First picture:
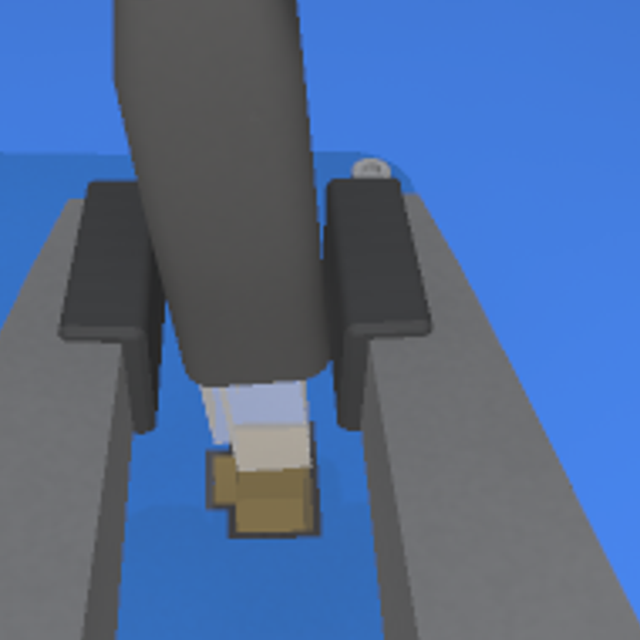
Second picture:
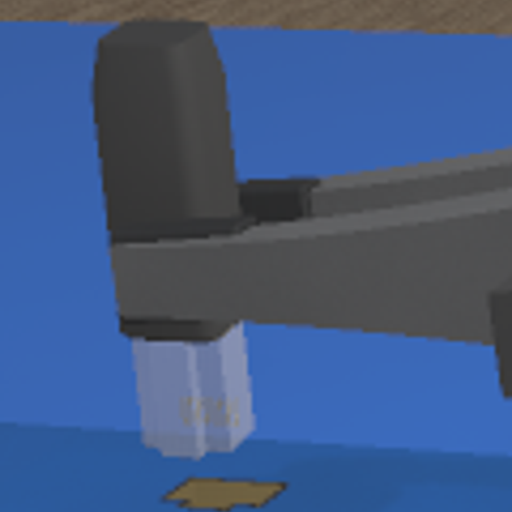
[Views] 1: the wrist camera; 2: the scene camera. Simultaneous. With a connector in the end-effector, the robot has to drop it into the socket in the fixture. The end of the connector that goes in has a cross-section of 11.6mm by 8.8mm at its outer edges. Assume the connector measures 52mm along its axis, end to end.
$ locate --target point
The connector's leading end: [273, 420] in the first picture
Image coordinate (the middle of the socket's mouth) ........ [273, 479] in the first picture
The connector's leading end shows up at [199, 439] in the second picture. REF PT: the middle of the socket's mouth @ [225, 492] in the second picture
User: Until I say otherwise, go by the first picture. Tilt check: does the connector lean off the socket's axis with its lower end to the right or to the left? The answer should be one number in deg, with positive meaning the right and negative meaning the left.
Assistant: 6

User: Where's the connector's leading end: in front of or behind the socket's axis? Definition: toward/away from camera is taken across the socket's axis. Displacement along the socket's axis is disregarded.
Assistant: behind

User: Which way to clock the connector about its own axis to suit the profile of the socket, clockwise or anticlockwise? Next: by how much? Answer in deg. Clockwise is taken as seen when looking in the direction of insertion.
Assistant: 0 degrees

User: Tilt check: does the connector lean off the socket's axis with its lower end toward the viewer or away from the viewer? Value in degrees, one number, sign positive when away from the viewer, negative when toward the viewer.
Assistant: 0
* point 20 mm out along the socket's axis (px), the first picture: [276, 359]
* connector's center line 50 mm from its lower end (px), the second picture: [154, 45]
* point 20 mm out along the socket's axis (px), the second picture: [214, 331]
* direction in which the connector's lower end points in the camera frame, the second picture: [0.08, 0.97, 0.24]
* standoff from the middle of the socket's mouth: 6.3 mm
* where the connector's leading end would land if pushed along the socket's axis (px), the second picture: [203, 490]
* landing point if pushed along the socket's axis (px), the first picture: [272, 454]
